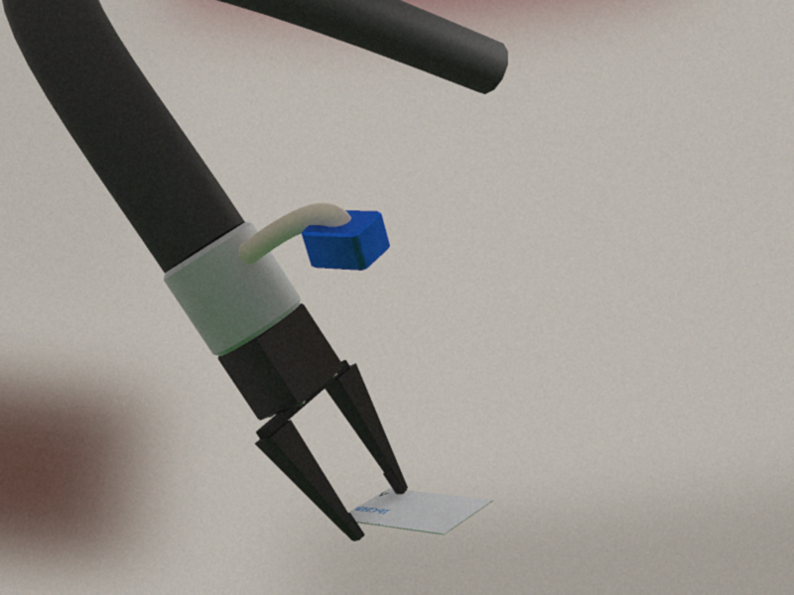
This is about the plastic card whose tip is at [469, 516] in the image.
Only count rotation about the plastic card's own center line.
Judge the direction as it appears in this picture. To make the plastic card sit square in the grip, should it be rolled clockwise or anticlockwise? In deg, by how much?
14° anticlockwise
